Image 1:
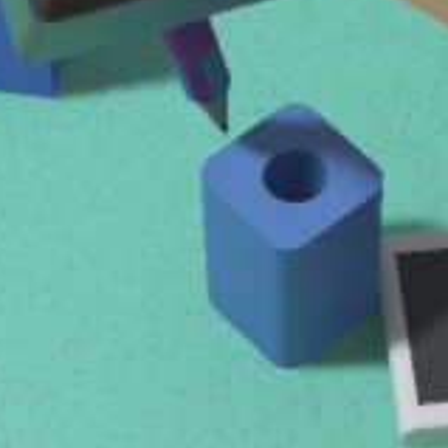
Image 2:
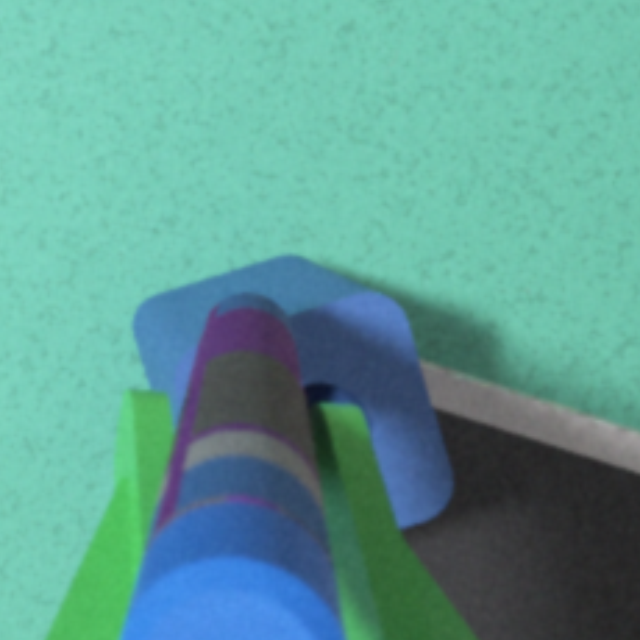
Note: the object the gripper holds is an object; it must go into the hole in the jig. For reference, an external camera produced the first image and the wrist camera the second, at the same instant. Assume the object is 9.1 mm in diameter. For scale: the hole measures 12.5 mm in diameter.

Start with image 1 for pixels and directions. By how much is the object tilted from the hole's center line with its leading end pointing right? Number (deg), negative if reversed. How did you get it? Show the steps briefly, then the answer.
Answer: Leading end at (225, 132)
30 mm back along its center line: (189, 36)
If it were straight, that would be at (220, 26)
The difference has a component of 31.3 px left
At about 5.58 px/mm, that's 31.3 / 5.58 = 5.6 mm
Its rear end leans asin(5.6 / 30) = 11° that way, so its leading end points right
=> 11
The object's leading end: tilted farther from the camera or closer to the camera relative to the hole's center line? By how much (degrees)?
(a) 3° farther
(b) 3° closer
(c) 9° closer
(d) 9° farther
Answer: a
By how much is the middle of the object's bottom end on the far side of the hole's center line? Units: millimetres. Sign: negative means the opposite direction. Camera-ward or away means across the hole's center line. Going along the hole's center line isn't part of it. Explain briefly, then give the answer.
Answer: Image 1: leading end at (225, 132), hole at (295, 176)
Image 2: leading end at (248, 318), hole at (317, 437)
Let g be the gap along the axis, d the offset away from image 1's camera, and s the offset to the right in image 1
s ≈ -13.0 mm
In image 1 it looks 8.4 mm out along the axis: 0.61 g + 0.79 d + 0.02 s = 8.4
In image 2 it looks -4.2 mm across the axis (down is positive): -0.93 d - 0.36 s = -4.2
Solving: g = 1.8 mm, d = 9.5 mm
=> 9.5
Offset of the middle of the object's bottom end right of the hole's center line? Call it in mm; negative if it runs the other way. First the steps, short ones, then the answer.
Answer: Leading end at (225, 132), hole at (295, 176)
Gap along the axis ≈ 1.7 mm
Pushed straight in, it lands at (225, 137)
Its miss has a component of 69.0 px left
Scale that way ≈ 5.29 px/mm
Offset = 69.0 / 5.29 = 13.0 mm
=> -13.0
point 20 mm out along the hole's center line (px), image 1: (295, 108)
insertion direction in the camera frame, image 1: [0.04, 0.48, 0.87]
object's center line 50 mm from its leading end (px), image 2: (244, 396)
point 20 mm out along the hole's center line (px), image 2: (365, 482)
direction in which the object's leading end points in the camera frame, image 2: [0.22, -0.08, 0.97]
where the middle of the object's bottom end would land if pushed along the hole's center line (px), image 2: (245, 315)
